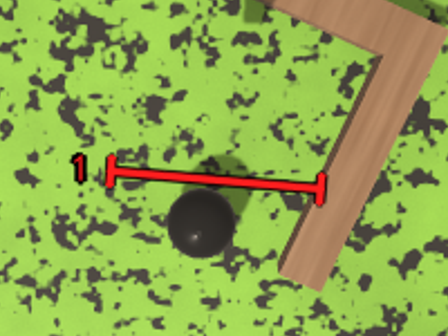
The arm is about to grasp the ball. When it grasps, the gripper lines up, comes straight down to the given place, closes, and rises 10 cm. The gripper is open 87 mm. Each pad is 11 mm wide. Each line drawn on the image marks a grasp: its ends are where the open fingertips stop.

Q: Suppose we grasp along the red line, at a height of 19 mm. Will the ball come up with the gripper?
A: No
